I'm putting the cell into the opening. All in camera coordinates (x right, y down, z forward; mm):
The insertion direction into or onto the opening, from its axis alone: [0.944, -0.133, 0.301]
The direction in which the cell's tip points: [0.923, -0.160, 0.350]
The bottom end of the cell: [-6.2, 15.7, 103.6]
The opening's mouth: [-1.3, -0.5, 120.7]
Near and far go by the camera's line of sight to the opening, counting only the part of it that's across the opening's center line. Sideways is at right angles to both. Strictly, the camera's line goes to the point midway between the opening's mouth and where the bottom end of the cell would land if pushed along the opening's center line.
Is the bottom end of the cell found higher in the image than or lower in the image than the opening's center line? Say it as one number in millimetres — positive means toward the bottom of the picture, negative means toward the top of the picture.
16
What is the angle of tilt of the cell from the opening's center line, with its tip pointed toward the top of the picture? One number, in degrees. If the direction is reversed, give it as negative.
1.9
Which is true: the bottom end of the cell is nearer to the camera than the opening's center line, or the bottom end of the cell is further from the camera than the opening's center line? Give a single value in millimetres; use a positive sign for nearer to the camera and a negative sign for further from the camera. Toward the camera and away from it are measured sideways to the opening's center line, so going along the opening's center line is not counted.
13
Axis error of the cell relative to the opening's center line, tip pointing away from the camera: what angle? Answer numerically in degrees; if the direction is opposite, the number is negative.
2.9
